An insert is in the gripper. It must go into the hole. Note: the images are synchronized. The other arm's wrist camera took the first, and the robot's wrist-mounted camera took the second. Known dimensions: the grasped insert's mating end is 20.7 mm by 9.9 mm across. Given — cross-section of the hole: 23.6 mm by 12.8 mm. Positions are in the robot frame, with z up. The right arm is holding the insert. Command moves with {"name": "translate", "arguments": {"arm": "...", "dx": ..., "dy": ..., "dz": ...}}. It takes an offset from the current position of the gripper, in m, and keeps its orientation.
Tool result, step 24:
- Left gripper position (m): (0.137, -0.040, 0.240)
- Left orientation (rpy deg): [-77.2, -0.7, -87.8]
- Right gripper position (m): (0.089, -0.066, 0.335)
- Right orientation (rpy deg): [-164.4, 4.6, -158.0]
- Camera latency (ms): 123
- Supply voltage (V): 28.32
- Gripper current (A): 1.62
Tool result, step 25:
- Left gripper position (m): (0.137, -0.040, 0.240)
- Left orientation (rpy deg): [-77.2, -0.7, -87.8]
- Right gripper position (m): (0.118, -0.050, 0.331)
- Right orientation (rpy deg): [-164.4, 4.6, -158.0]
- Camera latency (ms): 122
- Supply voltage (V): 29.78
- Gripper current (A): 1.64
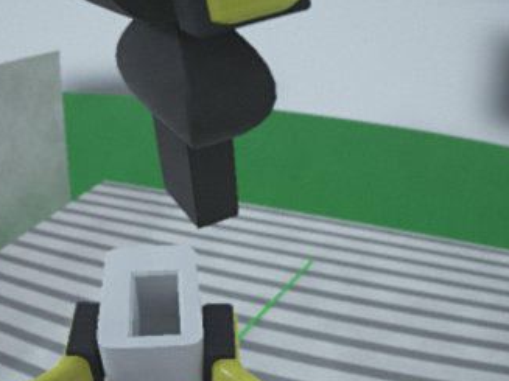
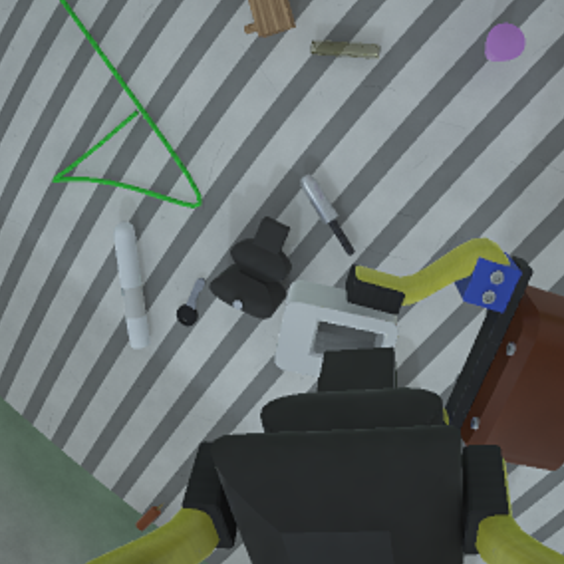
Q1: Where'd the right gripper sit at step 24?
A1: (0.089, -0.066, 0.335)
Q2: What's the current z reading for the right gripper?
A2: 0.331 m
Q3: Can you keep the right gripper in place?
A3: {"name": "translate", "arguments": {"arm": "right", "dx": 0.000, "dy": 0.000, "dz": 0.000}}
